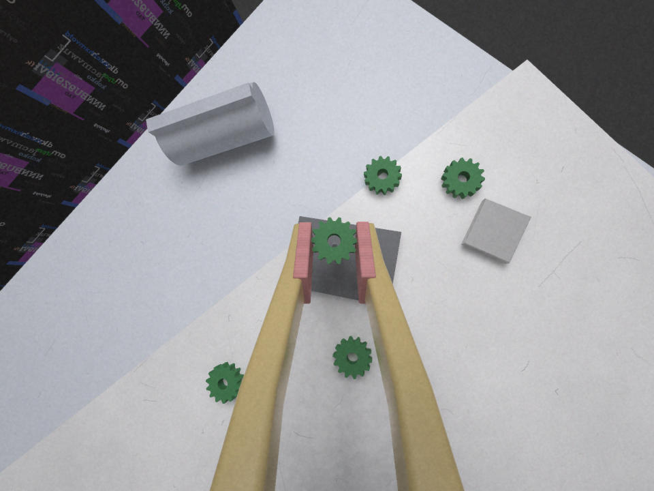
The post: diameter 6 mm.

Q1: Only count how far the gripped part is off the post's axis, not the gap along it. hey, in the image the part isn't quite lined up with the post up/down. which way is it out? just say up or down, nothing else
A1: up
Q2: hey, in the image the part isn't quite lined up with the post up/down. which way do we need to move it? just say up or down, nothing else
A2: down
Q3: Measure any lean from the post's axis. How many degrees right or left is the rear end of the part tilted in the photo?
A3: 9° right.
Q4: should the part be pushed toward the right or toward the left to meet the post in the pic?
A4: toward the left
